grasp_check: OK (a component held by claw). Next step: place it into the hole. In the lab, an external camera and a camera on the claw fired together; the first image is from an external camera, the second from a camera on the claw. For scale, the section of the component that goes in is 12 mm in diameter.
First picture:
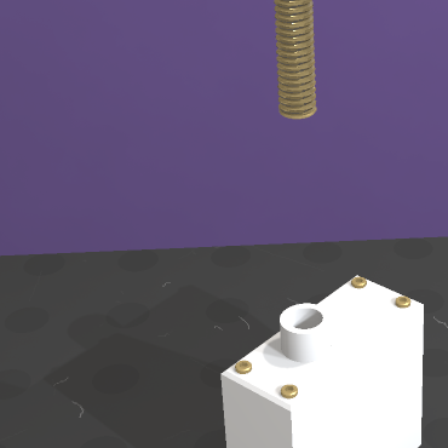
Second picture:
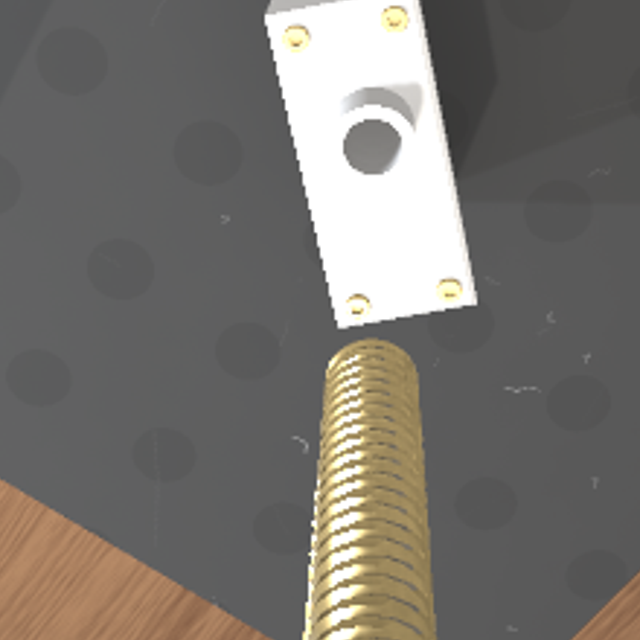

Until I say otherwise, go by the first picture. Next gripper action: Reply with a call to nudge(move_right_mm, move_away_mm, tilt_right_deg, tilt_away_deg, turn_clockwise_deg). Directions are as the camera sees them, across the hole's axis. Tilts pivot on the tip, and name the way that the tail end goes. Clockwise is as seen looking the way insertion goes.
nudge(0.0, 0.0, 0, 0, 0)
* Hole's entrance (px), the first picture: (305, 318)
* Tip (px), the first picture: (297, 111)
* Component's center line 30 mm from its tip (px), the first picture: (294, 21)
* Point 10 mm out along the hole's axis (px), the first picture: (304, 294)
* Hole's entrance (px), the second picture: (373, 147)
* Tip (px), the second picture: (371, 377)
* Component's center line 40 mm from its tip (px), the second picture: (370, 635)
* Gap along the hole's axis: 79 mm
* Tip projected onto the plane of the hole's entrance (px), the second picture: (372, 147)
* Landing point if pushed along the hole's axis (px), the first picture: (305, 318)
